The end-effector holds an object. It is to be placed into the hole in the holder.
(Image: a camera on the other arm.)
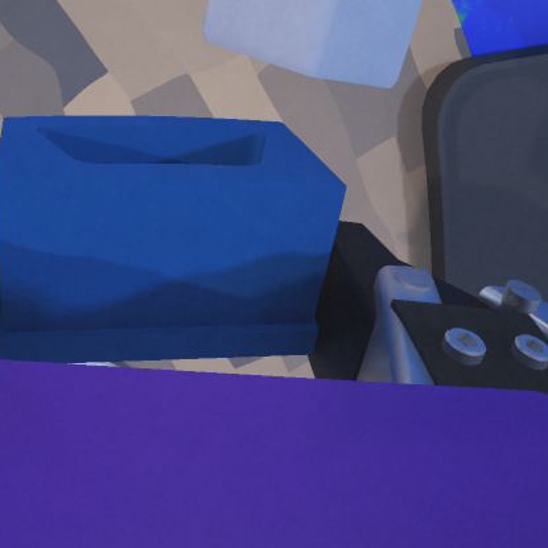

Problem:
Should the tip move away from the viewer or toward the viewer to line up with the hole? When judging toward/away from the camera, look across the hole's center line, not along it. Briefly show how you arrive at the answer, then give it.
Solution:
Tip at (316, 65), hole at (162, 143)
Gap along the axis ≈ 11.2 mm
Pushed straight in, it lands at (302, 146)
Its miss has a component of 18.3 px away from the viewer
Scale that way ≈ 2.47 px/mm
Offset = 18.3 / 2.47 = 7.4 mm
Final answer: toward
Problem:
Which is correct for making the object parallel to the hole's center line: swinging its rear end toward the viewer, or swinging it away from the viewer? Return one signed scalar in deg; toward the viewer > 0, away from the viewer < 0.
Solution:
2
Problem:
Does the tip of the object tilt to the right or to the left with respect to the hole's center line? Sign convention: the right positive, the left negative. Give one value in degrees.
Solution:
-8
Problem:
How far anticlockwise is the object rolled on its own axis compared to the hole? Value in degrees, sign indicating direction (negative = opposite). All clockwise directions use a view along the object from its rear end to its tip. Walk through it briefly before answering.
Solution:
Across its tip, its midline runs from (278, 50) to (356, 83)
Matched to the hole, that would run from (297, 54) to (337, 78)
So it's rolled about 29° anticlockwise
Final answer: 29
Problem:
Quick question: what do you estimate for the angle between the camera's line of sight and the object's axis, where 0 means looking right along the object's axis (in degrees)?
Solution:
83
